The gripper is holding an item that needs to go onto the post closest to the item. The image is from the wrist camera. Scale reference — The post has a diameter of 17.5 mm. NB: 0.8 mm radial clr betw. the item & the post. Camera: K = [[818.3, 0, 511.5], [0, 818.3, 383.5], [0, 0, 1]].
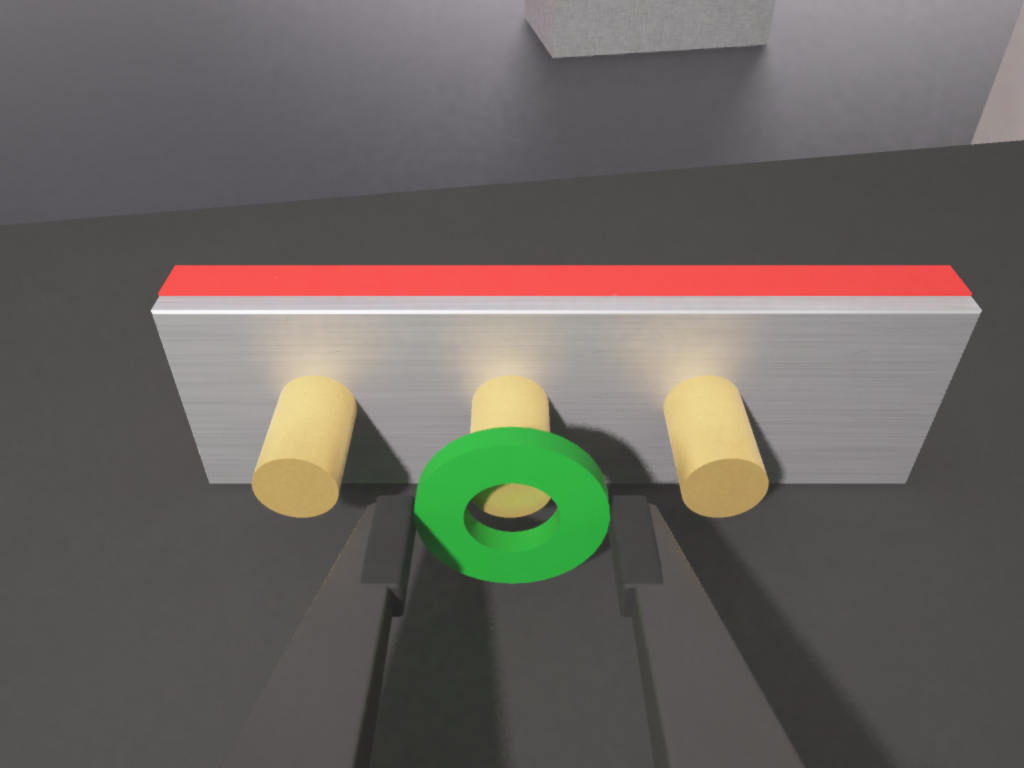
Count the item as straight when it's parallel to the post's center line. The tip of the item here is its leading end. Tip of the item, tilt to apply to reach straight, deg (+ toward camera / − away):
3°
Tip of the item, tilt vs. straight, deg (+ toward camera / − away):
-3°
